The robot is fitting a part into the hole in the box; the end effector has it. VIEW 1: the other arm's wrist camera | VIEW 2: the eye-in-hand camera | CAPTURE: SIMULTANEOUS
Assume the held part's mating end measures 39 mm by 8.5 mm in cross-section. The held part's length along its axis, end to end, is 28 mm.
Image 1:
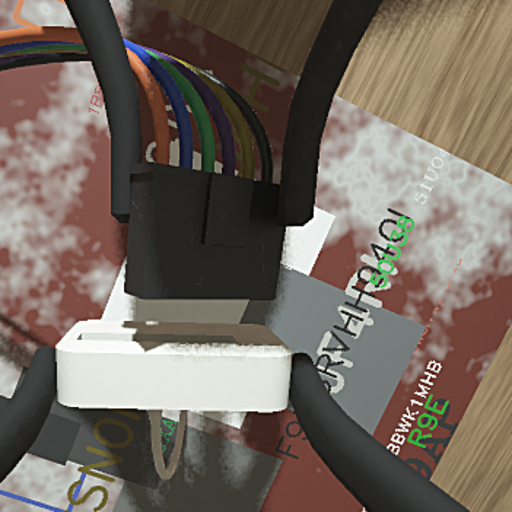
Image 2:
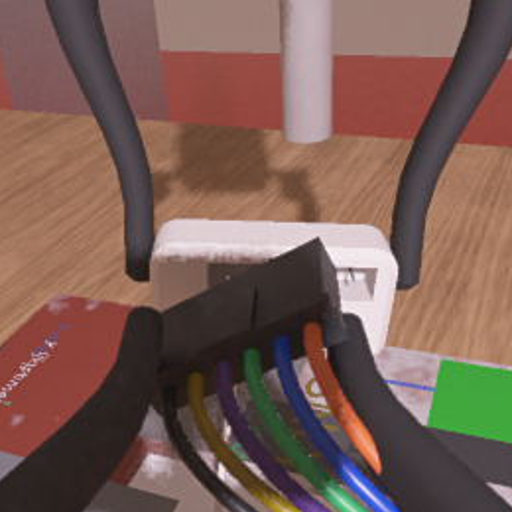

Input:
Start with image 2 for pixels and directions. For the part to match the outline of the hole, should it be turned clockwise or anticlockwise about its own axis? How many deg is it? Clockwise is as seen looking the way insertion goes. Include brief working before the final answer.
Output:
Across its leading end, its midline runs from (172, 324) to (327, 251)
Matched to the hole, that would run from (158, 284) to (336, 295)
So it's rolled about 32° anticlockwise
So: clockwise, 32 degrees

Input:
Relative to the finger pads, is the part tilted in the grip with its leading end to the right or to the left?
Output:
right

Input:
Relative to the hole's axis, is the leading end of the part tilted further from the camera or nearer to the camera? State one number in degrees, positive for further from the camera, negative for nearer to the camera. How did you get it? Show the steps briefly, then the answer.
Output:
Leading end at (246, 289)
20 mm back along its center line: (240, 339)
If it were straight, that would be at (248, 339)
The difference has a component of 1.0 px nearer to the camera
At about 4.35 px/mm, that's 1.0 / 4.35 = 0.2 mm
Its back end leans asin(0.2 / 20) = 1° that way, so its leading end points further from the camera
So: 1

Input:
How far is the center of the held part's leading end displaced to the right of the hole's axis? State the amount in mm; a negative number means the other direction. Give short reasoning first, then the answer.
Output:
Leading end at (246, 289), hole at (291, 282)
Gap along the axis ≈ 11.1 mm
Pushed straight in, it lands at (245, 267)
Its miss has a component of 43.9 px to the left
Scale that way ≈ 4.28 px/mm
Offset = 43.9 / 4.28 = 10.3 mm
So: -10.3

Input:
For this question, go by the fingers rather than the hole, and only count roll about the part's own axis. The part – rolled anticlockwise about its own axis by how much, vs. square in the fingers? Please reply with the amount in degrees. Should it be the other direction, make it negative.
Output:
32

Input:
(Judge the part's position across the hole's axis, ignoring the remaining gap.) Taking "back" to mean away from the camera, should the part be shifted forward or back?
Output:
back

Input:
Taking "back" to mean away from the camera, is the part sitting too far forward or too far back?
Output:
too far forward
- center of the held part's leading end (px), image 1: (203, 297)
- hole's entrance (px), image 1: (157, 337)
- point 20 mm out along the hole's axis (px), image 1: (158, 257)
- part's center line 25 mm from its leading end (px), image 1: (216, 188)
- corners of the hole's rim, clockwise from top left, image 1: (81, 332), (232, 335), (237, 343), (76, 339)
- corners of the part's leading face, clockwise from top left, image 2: (162, 310), (318, 235), (336, 268), (181, 338)
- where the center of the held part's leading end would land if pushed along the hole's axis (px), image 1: (201, 342)

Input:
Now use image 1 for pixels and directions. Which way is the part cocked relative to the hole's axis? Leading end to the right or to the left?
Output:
left

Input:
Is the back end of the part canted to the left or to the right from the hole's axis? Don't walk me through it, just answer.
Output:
right
